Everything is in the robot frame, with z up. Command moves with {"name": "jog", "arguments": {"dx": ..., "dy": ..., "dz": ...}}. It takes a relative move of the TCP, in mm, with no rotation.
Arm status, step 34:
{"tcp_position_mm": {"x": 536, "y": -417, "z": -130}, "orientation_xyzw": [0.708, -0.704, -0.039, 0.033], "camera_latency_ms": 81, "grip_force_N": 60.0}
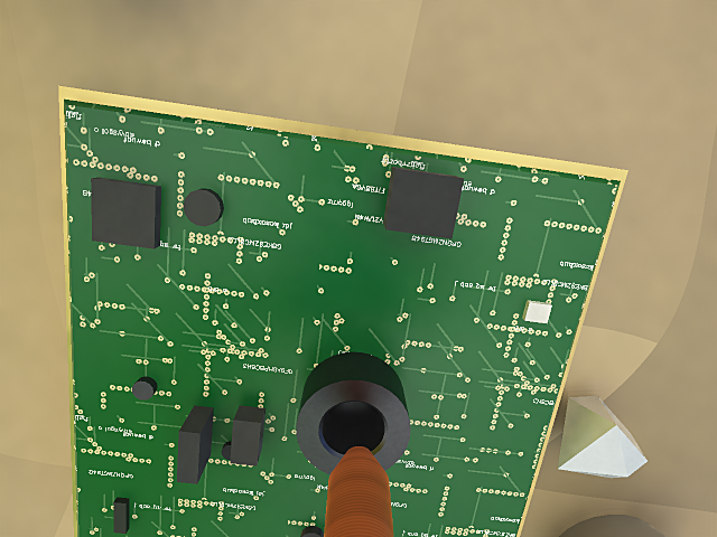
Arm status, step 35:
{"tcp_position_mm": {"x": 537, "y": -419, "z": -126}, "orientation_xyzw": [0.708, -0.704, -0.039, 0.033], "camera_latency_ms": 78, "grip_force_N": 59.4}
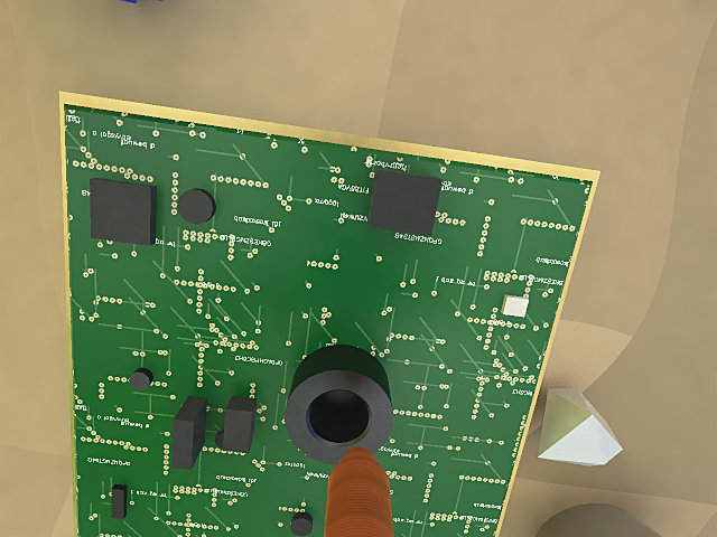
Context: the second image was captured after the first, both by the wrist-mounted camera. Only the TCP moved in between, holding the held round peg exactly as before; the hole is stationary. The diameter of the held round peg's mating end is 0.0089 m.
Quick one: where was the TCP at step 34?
{"x": 536, "y": -417, "z": -130}
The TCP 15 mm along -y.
{"name": "jog", "arguments": {"dx": 0, "dy": -15, "dz": 0}}
